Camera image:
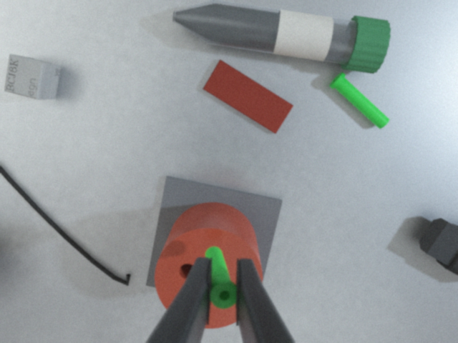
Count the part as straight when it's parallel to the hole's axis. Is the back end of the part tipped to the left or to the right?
right
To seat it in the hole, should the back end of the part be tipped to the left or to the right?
left
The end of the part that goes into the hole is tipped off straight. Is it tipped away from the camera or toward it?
away
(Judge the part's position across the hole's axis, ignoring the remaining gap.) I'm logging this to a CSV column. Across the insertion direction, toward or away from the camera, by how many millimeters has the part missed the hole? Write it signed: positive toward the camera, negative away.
14
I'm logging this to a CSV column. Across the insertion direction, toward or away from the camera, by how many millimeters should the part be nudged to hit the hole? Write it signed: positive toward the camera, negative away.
-14
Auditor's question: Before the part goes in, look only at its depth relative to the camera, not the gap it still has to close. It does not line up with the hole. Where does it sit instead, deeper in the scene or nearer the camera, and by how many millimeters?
Nearer the camera, 14 mm
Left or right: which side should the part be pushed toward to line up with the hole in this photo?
left
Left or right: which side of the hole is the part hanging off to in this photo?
right
